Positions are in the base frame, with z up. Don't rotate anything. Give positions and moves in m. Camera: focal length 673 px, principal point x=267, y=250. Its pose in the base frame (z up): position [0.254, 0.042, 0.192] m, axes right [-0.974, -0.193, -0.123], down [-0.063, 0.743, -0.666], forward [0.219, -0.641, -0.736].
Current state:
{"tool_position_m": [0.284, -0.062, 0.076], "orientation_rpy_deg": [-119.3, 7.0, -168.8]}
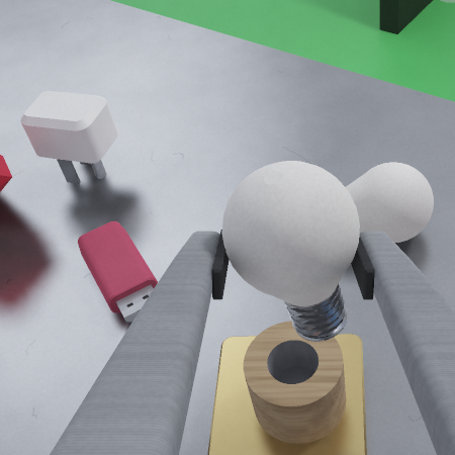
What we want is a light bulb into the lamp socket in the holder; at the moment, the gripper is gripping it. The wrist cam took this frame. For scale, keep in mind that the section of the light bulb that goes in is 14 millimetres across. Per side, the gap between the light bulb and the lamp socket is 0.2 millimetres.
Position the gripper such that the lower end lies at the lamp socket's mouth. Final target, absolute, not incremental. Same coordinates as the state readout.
[0.294, -0.064, 0.053]
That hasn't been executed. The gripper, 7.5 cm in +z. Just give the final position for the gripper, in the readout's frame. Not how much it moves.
[0.284, -0.062, 0.151]
